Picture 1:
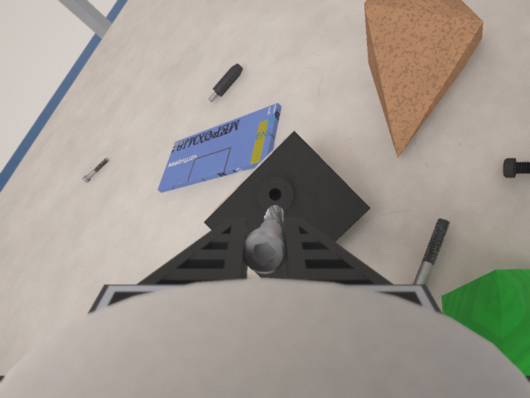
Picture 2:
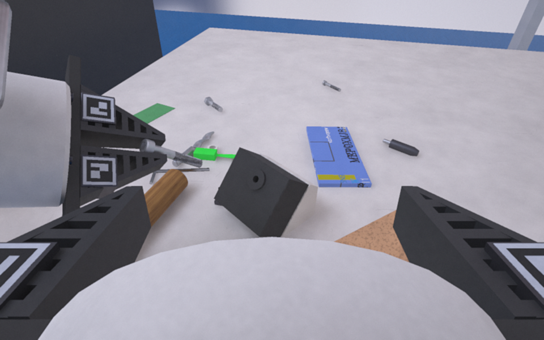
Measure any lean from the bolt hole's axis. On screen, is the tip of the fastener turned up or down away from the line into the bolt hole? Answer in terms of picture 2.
down

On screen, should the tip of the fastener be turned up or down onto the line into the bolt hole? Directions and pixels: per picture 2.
up

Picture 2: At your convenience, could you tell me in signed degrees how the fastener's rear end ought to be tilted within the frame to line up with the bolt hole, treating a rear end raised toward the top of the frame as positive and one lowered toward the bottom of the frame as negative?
-2.2°

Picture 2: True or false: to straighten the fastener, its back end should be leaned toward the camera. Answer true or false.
true

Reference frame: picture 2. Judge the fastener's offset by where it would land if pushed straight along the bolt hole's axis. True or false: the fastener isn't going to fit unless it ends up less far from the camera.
False

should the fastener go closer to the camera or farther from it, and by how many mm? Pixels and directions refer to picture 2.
farther from the camera, 1.3 mm

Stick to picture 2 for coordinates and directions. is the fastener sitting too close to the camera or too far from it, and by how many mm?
too close to the camera, 1.3 mm
